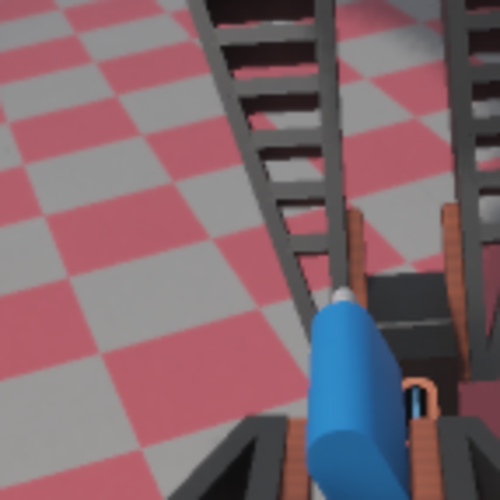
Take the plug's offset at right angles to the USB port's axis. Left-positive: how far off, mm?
6.2 mm
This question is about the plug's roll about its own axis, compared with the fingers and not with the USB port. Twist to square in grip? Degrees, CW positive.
+27°
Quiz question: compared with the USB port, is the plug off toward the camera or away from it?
Toward it
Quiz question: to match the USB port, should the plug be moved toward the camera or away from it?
Away from it
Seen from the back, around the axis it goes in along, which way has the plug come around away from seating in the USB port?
Counterclockwise
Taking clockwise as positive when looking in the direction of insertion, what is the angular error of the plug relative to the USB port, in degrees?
-23°
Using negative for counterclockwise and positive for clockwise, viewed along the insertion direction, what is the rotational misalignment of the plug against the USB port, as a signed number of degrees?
-23°
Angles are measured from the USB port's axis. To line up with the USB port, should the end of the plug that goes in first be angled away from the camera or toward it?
toward
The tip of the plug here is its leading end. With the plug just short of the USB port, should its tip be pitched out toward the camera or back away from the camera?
Out toward the camera
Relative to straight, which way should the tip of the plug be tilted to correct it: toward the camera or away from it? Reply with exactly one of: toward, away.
toward
